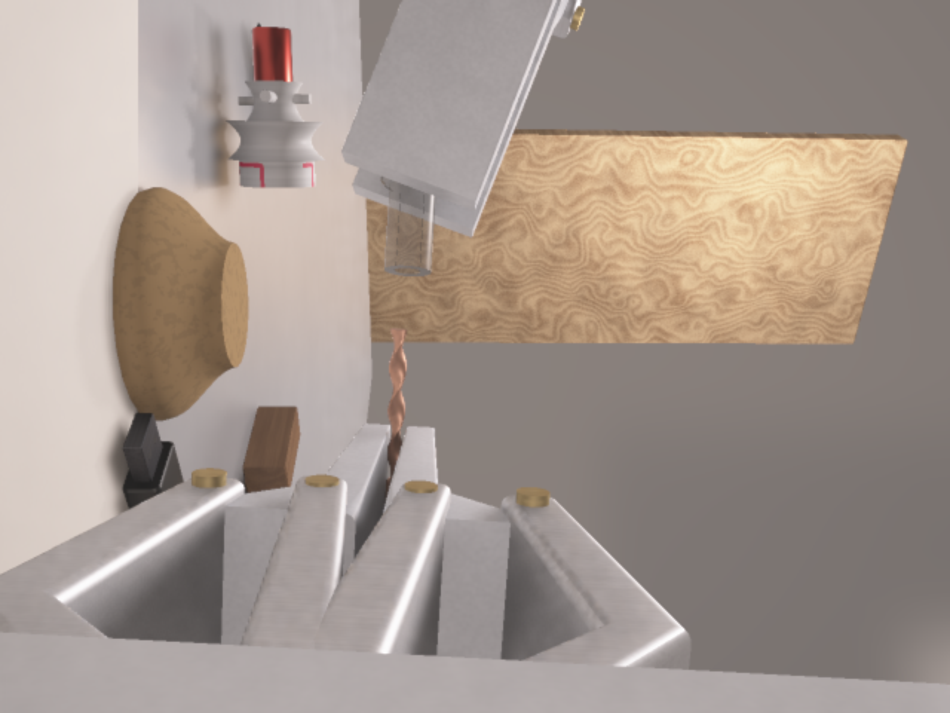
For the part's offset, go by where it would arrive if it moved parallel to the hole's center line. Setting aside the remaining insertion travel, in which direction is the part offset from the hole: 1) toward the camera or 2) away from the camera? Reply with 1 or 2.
2
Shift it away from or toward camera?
Toward
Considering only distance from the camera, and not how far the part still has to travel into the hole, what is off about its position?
It is too far from the camera
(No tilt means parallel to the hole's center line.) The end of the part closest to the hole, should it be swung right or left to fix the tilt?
It should be swung right.
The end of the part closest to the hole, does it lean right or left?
It leans left.
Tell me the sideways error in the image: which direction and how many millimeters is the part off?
Left, 0.9 mm
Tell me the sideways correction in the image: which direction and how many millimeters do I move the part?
Right, 0.9 mm
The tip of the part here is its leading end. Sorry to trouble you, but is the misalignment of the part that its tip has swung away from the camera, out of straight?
No
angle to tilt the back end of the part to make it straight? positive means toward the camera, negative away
+22°
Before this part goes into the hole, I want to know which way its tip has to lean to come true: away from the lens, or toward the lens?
Away from the lens
